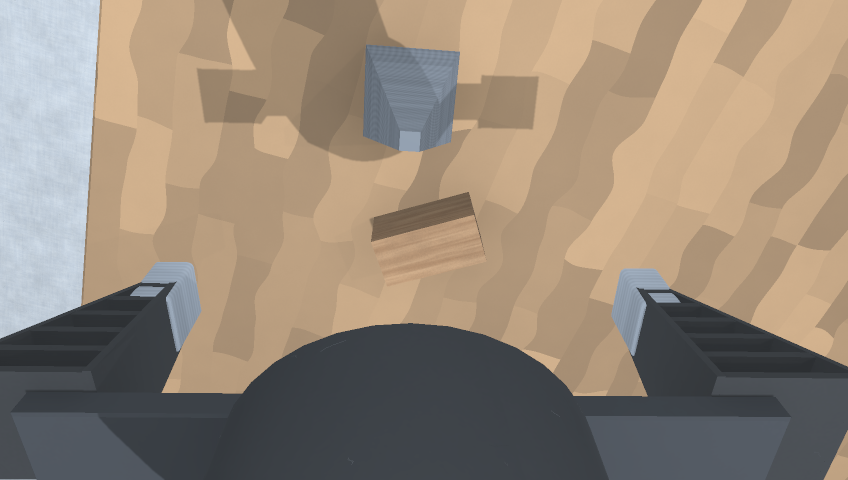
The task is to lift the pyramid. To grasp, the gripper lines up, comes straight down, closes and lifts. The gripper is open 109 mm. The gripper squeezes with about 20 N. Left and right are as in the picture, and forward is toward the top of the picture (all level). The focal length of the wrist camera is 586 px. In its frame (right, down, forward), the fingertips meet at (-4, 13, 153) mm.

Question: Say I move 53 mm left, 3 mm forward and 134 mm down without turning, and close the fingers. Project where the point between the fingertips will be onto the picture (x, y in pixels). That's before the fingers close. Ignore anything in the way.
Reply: (294, 130)

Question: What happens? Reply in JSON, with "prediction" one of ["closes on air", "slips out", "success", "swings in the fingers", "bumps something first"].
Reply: {"prediction": "bumps something first"}
